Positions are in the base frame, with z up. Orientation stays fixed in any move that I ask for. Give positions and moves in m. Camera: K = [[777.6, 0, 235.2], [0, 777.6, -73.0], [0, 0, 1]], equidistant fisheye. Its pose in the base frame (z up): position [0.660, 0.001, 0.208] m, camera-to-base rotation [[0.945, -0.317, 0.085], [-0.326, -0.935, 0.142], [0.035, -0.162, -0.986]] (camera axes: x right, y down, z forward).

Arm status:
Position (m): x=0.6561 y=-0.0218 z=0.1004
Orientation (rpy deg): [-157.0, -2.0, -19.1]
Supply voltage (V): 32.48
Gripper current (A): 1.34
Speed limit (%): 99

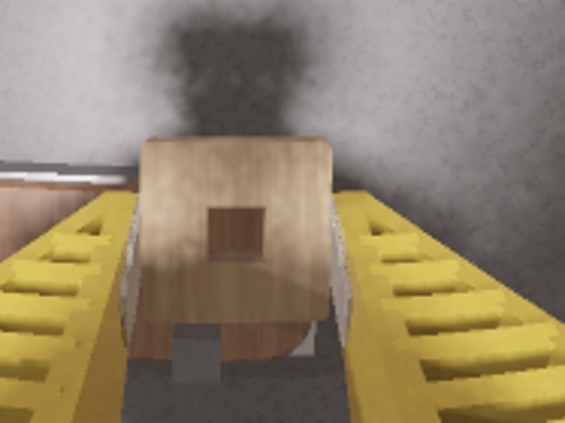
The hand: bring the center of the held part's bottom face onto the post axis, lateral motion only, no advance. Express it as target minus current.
x=-0.0123 y=-0.0188 z=0.0000
